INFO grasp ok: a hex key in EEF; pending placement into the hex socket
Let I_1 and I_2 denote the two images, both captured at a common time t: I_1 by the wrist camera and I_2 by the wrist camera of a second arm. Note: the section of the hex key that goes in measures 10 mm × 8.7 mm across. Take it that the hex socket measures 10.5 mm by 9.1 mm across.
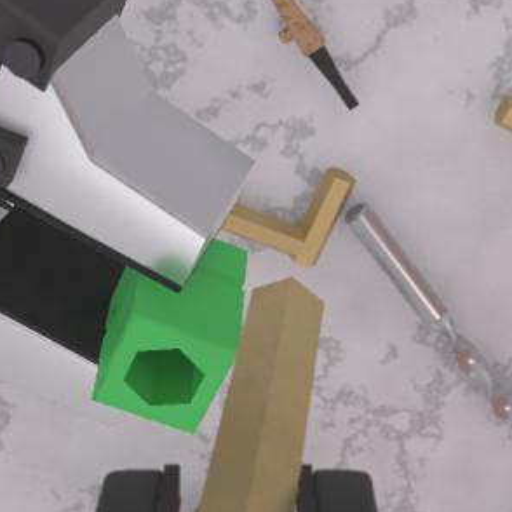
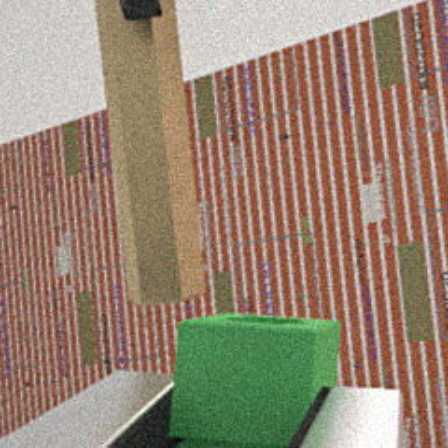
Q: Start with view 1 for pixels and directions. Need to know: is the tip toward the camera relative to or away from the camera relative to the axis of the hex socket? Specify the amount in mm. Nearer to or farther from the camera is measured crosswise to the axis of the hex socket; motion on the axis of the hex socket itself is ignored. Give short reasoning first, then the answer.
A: View 1: tip at (285, 311), hex socket at (164, 377)
View 2: tip at (168, 299), hex socket at (266, 320)
Let g be the gap along the axis, d the offset away from view 1's camera, and s the offset to the right in view 1
s ≈ 14.1 mm
In view 1 it looks -9.9 mm out along the axis: 0.65 g + 0.76 d - 0.05 s = -9.9
In view 2 it looks 2.2 mm out along the axis: 1.0 g + 0.09 s = 2.2
Solving: g = 0.9 mm, d = -12.9 mm
Answer: 12.9 mm toward
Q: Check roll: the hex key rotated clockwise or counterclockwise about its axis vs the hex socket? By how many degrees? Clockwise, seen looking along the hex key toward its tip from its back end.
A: 15° counterclockwise
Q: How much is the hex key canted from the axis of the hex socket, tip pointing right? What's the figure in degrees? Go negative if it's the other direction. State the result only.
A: 5
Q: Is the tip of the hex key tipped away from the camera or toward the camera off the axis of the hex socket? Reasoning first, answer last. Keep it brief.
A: If it were straight, the hex key would be seen about 37° from end-on
It's seen about 27° from end-on
Its back end leans 37 - 27 = 10° toward the camera, so its tip points away from the camera
Answer: away
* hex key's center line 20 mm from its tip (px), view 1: (269, 395)
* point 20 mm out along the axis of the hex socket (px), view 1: (148, 489)
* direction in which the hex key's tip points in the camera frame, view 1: [0.10, -0.49, 0.86]
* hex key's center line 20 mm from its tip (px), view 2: (152, 154)
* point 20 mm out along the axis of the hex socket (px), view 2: (278, 158)
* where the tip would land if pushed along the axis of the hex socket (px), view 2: (167, 307)
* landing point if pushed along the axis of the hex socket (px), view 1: (285, 306)
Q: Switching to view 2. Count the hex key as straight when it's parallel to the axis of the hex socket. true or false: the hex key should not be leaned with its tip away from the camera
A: true
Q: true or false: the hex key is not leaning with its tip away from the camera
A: false
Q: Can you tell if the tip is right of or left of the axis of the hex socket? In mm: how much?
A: 12.3 mm left
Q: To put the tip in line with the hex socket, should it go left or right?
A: right
